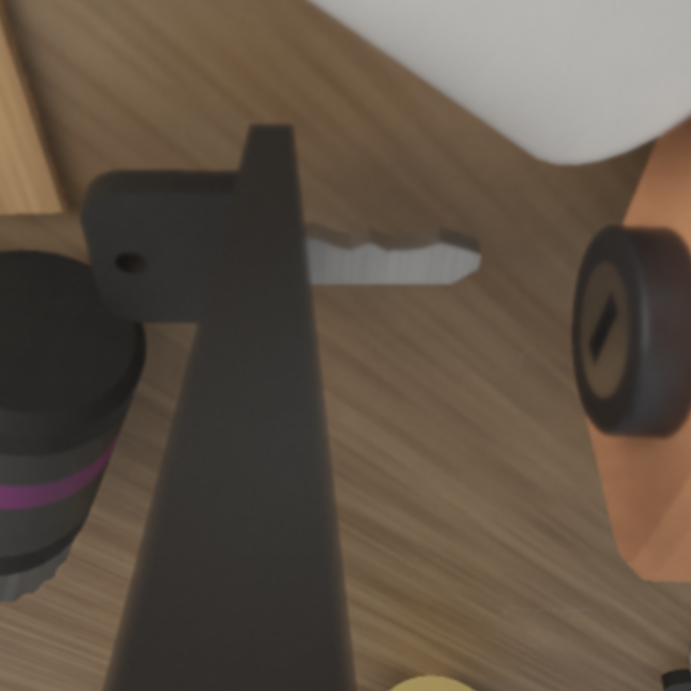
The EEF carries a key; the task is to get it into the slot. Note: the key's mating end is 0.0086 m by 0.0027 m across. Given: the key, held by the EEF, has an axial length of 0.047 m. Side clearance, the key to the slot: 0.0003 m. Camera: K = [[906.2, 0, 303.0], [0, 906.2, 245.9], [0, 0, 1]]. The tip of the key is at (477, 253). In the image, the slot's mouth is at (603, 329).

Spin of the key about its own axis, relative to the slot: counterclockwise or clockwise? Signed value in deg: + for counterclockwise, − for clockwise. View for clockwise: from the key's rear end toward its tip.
-3

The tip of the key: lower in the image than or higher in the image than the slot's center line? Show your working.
Tip at (477, 253), slot at (603, 329)
Gap along the axis ≈ 11.3 mm
Pushed straight in, it lands at (570, 257)
Its miss has a component of 69.9 px up in the image
Scale that way ≈ 8.69 px/mm
Offset = 69.9 / 8.69 = 8.0 mm
So: Higher

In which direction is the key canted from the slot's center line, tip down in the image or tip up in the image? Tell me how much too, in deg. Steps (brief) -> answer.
Tip at (477, 253)
30 mm back along its center line: (232, 252)
If it were straight, that would be at (232, 242)
The difference has a component of 9.2 px down in the image
At about 8.2 px/mm, that's 9.2 / 8.2 = 1.1 mm
Its rear end leans asin(1.1 / 30) = 2° that way, so its tip points up in the image
So: Up, 2°

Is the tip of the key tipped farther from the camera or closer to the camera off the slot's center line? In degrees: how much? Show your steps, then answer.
If it were straight, the key would be seen about 78° from end-on
It's seen about 79° from end-on
Its rear end leans 79 - 78 = 1° farther from the camera, so its tip points closer to the camera
So: Closer, 1°

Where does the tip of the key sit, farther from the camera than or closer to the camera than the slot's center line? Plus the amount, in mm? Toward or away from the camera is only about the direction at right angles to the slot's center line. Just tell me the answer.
Farther, 12.4 mm

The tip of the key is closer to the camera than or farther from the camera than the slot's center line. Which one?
Farther

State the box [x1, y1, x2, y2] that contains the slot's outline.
[589, 289, 618, 367]

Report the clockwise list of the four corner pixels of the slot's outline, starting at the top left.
(612, 289), (618, 313), (594, 367), (589, 344)

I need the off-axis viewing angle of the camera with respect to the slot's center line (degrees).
71°

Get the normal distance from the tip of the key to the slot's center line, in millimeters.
14.8 mm

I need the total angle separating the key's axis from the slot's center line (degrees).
2°
